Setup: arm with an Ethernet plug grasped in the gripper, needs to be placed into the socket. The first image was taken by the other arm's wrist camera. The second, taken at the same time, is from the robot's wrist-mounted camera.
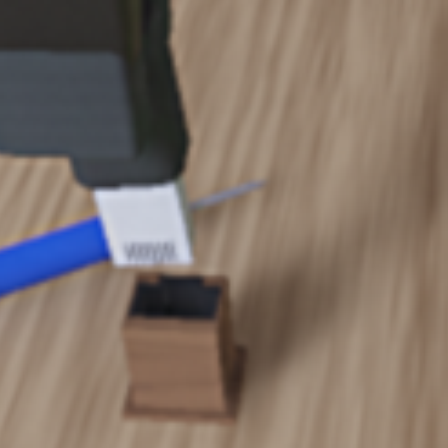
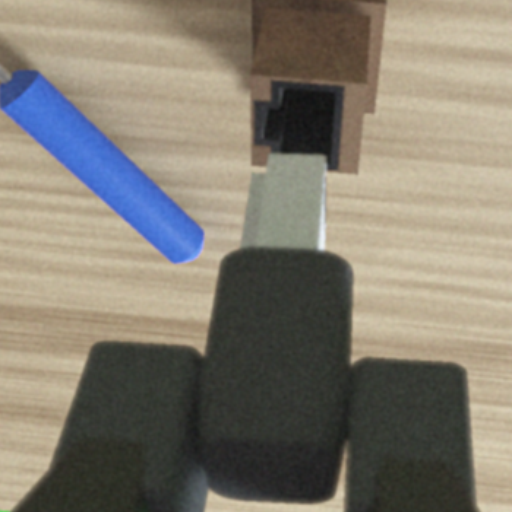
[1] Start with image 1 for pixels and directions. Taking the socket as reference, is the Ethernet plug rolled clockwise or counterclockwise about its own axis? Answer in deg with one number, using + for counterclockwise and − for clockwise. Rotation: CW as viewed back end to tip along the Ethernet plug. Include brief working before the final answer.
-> Across its tip, its midline runs from (119, 253) to (194, 249)
Matched to the socket, that would run from (119, 252) to (193, 250)
So it's rolled about 2° counterclockwise
So: 2
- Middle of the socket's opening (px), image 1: (175, 301)
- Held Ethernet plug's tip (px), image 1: (156, 251)
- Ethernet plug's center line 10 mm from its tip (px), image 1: (141, 193)
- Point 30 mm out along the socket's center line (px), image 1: (151, 123)
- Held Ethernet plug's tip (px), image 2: (298, 186)
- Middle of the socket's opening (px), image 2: (306, 127)
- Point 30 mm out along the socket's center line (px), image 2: (279, 315)
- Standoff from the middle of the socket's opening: 9.2 mm
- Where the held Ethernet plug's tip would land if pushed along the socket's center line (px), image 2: (305, 138)
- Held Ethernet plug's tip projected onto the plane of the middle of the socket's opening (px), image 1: (163, 300)
